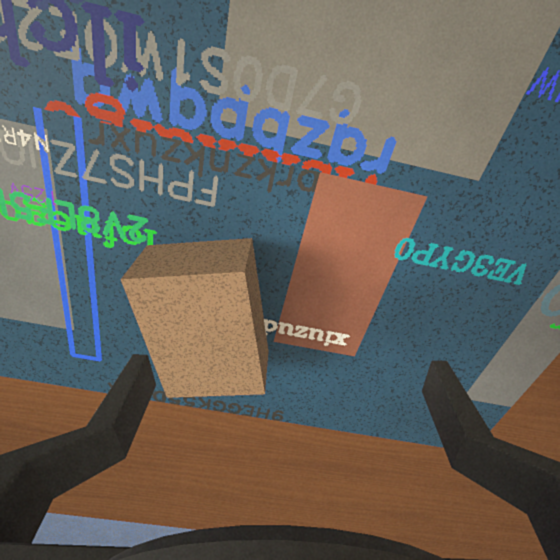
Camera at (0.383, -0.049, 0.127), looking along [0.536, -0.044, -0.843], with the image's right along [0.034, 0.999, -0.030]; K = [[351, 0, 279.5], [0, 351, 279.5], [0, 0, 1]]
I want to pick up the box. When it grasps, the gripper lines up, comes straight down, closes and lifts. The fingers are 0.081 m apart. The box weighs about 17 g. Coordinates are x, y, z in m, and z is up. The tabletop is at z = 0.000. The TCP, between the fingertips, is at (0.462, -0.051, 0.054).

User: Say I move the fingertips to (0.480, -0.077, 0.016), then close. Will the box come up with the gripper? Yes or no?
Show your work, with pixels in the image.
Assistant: Open fingertips: (133, 334) and (326, 337)
Their height above the table: 0.016 m
Way in: clear.
The fingers overlap it by 0.010 m from their tips.
Width at the pads: 0.043 m
Once gripped, the pads press on it head-on.
Weight: about 17 g
Center of mass: (207, 321), 0.005 m horizontally from the middle of where it's gripped
The pads can hold that.
Answer: Yes
